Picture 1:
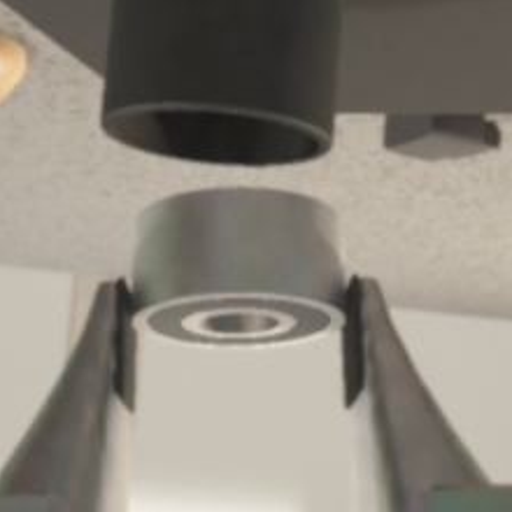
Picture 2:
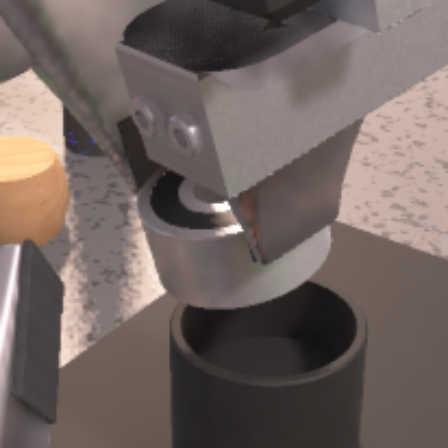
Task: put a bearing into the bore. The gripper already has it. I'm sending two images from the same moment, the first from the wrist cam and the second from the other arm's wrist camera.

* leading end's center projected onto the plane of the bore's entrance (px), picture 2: [243, 316]
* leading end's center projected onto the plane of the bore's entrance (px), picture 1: [245, 138]
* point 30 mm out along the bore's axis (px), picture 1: [198, 349]
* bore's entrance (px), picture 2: [269, 322]
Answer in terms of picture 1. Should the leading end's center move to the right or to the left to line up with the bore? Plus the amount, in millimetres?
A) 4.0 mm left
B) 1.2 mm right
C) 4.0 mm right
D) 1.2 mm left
A
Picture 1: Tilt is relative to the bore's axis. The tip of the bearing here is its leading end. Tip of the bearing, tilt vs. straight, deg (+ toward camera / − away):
-13°
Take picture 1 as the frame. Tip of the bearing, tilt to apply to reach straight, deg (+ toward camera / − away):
13°
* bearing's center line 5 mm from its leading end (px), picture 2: [237, 227]
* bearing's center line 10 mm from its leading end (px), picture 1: [238, 297]
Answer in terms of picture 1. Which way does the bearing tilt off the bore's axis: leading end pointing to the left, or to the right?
left
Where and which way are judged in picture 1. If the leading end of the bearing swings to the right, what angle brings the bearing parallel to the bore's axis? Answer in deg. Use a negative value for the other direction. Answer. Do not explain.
5
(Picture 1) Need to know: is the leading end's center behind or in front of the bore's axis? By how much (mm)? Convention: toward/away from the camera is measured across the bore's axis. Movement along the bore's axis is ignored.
in front, 2.5 mm
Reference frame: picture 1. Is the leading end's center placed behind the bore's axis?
no
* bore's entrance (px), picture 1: [216, 140]
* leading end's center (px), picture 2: [244, 252]
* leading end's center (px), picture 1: [237, 228]
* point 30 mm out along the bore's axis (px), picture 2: [274, 166]
